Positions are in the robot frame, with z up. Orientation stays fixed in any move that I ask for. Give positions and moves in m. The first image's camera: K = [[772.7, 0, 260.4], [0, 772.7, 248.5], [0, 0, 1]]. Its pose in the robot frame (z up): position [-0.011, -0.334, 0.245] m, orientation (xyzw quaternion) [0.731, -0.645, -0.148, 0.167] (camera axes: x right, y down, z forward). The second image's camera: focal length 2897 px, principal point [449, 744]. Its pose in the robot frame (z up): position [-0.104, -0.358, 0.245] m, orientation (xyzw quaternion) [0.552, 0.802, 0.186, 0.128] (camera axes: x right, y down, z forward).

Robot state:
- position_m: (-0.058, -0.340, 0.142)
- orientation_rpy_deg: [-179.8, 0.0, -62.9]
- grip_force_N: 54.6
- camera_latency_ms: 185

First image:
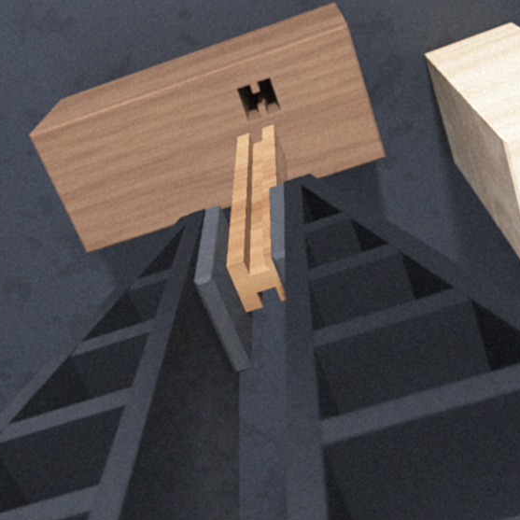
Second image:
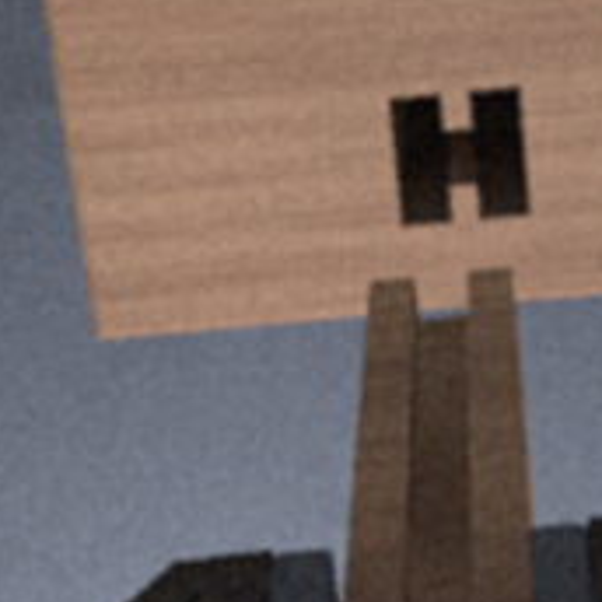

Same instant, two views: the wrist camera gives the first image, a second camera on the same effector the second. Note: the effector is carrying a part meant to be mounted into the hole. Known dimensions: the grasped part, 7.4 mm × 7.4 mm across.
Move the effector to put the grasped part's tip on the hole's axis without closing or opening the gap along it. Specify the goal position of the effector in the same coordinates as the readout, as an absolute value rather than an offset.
(-0.058, -0.339, 0.142)
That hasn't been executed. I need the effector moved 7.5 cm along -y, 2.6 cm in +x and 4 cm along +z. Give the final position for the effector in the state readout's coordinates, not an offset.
(-0.032, -0.415, 0.182)
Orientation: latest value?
[-179.8, 0.0, -62.9]
